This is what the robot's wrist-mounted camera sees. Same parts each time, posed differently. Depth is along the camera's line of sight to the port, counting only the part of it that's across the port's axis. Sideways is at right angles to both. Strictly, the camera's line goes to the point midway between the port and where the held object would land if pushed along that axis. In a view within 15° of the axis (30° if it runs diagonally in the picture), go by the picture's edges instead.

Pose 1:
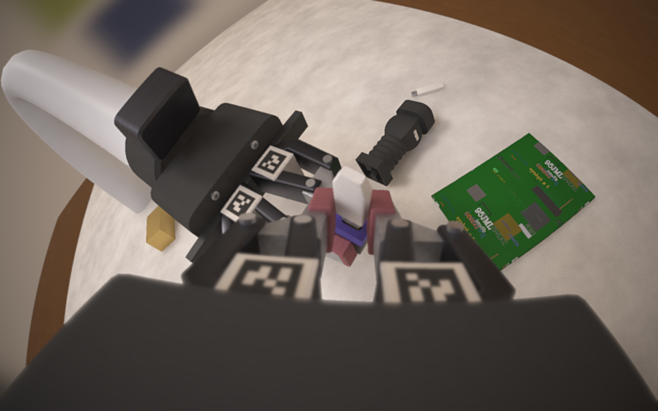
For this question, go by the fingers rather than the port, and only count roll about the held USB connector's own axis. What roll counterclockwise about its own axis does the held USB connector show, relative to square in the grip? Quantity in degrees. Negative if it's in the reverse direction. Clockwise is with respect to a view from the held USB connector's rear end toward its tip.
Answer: -28

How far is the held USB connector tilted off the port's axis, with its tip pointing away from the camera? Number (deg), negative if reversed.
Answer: 0

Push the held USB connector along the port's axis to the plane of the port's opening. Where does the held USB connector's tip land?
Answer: (351, 223)

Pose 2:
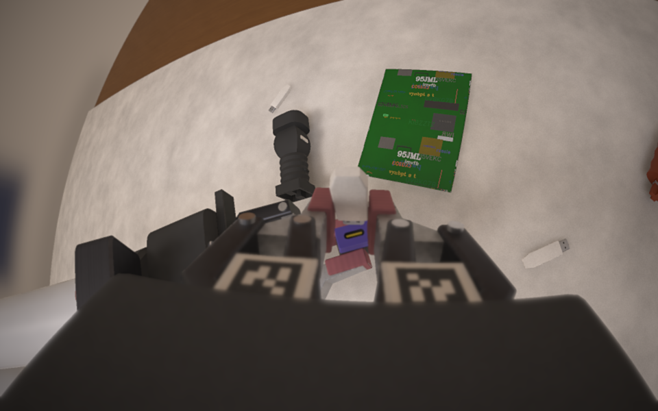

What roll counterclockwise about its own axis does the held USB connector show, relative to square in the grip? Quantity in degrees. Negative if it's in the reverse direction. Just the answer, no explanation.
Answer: 0

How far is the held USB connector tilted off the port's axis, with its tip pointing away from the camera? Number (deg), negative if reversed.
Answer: -1

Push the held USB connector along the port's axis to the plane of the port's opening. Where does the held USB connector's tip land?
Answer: (353, 230)

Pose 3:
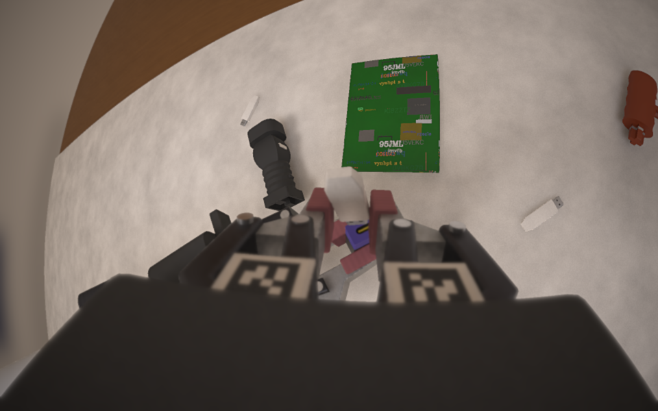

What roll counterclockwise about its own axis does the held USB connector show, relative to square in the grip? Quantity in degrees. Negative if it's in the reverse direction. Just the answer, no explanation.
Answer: +3

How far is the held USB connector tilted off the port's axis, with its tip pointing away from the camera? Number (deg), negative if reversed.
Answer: 0

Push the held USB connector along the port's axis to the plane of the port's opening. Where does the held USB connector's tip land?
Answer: (356, 229)

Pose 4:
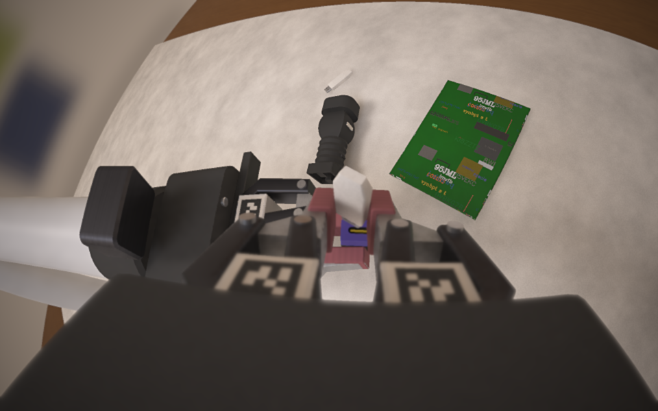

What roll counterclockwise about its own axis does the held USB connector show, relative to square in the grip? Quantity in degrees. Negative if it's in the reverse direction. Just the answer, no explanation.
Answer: -29

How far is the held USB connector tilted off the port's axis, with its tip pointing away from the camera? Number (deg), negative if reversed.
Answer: 0

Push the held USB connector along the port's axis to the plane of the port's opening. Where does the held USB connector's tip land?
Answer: (351, 228)

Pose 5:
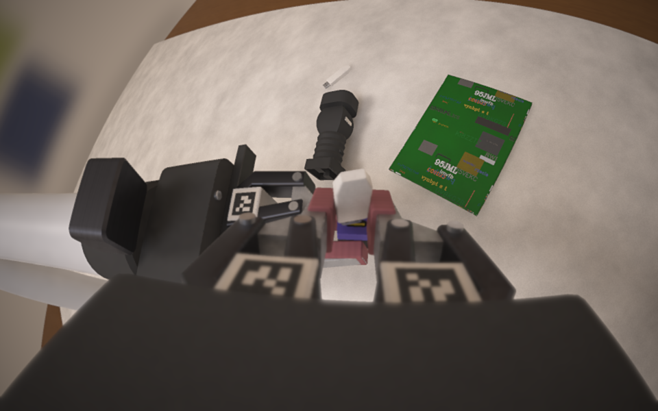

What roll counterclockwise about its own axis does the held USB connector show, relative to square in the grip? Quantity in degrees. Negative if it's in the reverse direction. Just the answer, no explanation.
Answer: +13

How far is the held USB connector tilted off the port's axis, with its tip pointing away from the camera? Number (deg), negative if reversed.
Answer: 0

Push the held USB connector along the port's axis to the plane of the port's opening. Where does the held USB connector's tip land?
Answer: (351, 223)

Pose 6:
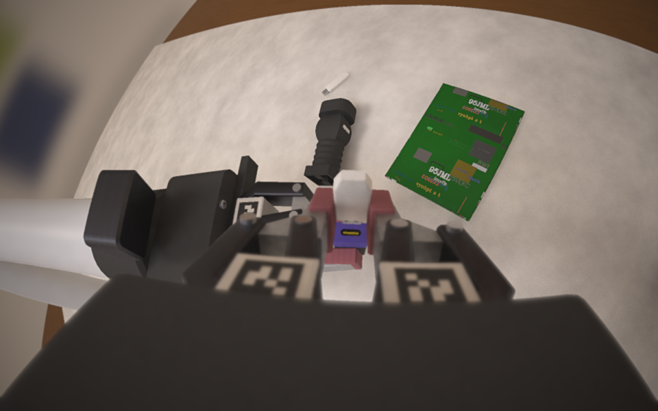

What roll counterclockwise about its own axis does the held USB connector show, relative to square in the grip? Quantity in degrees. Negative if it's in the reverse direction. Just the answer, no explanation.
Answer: 0

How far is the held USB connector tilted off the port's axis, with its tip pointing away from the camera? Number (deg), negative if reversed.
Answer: 0

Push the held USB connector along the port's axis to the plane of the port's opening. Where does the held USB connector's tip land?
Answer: (350, 232)

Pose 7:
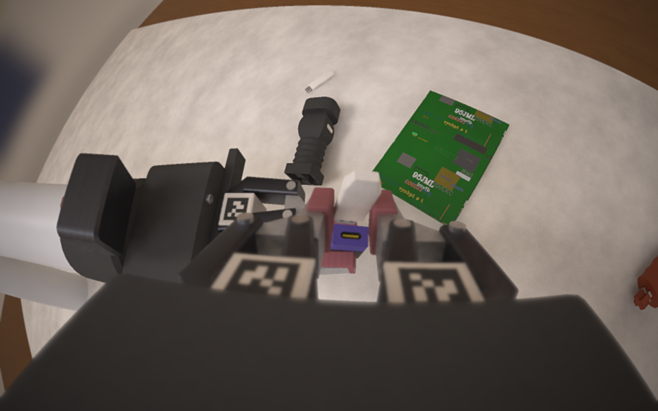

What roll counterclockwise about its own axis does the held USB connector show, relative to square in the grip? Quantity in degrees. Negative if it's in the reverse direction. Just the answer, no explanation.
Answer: 0

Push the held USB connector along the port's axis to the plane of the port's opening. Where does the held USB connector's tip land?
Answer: (342, 229)

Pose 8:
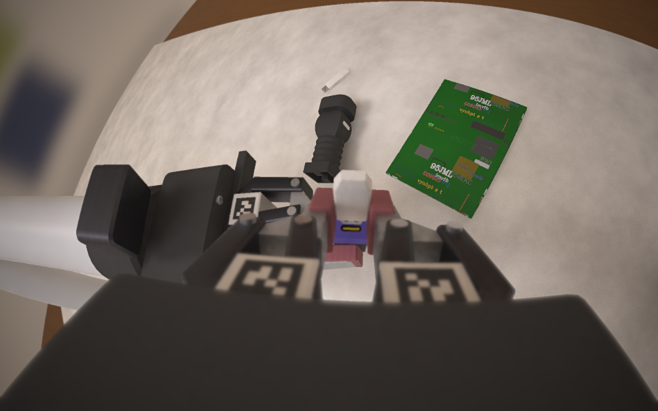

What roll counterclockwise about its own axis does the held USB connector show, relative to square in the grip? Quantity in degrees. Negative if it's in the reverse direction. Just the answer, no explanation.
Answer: 0

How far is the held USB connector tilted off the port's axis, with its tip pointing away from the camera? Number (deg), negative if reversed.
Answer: 0

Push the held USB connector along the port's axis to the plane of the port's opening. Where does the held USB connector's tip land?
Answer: (351, 228)
